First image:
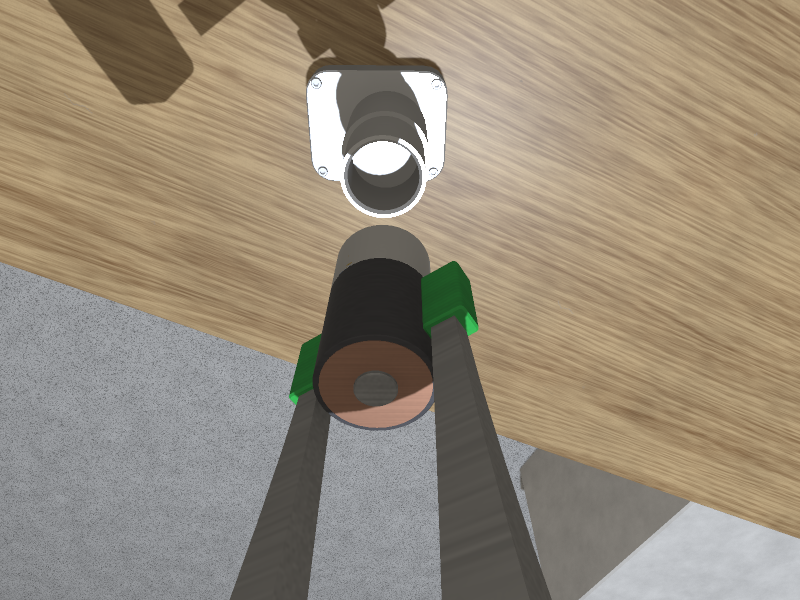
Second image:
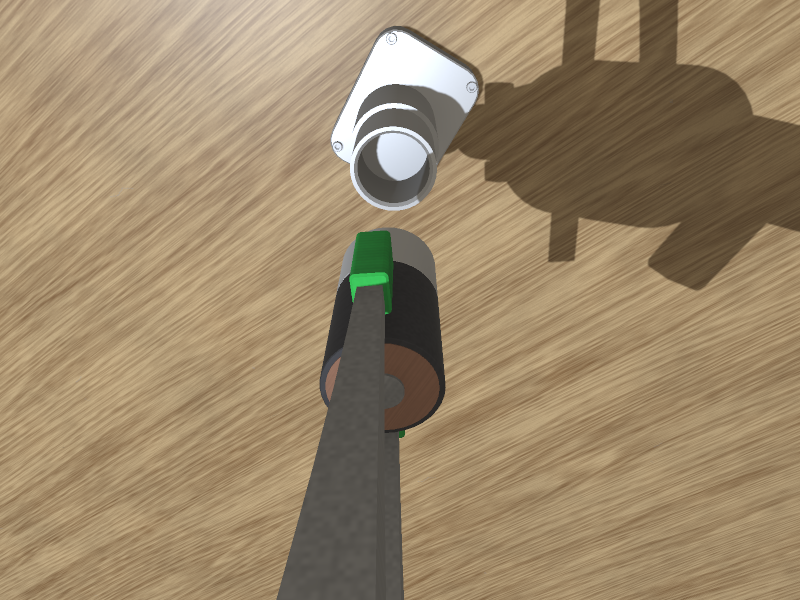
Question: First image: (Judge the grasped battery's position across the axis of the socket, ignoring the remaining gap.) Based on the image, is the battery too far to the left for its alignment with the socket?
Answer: No
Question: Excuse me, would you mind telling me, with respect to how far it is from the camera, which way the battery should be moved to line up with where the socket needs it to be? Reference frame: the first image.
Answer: Farther from the camera
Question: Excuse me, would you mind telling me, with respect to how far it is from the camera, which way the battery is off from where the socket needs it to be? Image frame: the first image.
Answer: Too near the camera
